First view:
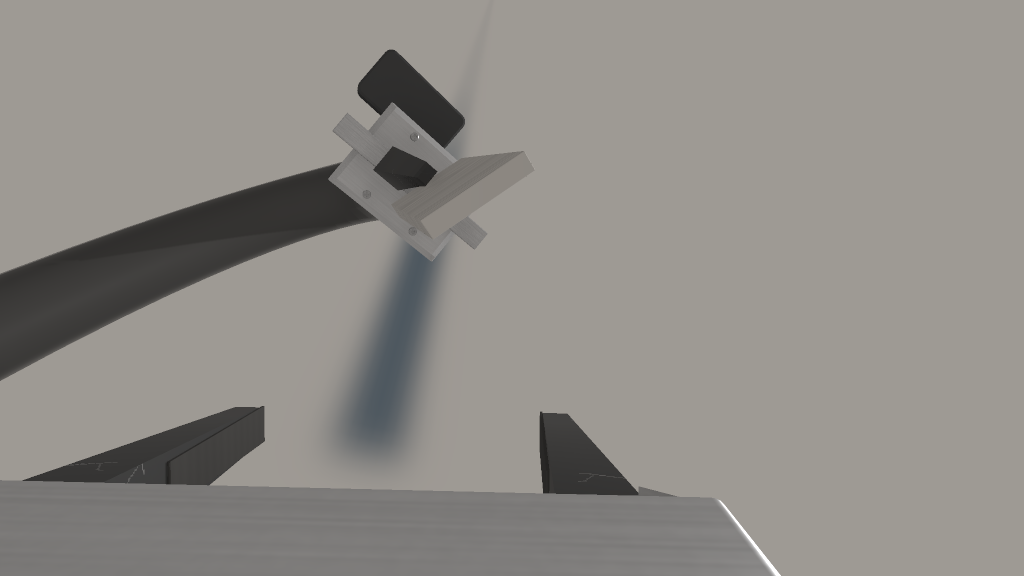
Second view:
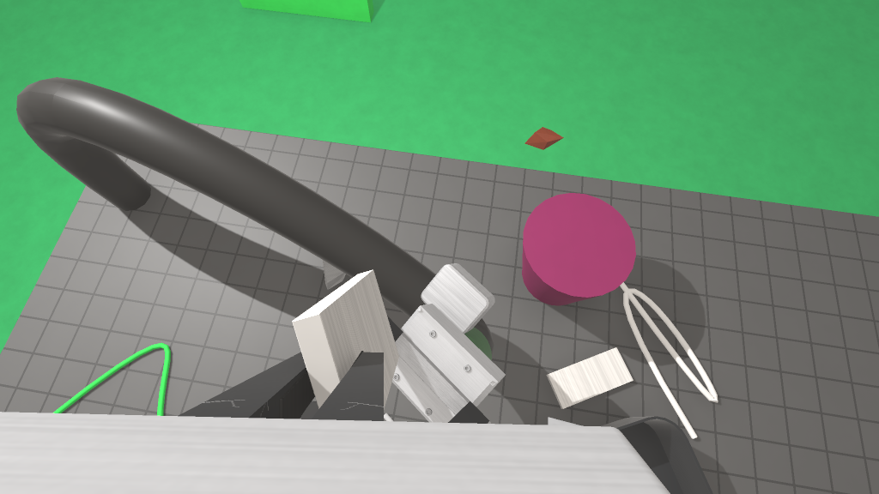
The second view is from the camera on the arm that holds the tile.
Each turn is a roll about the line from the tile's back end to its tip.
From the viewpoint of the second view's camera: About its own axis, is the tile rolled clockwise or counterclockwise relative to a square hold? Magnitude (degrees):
17° counterclockwise
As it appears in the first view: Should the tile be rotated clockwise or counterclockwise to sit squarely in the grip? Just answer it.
Counterclockwise
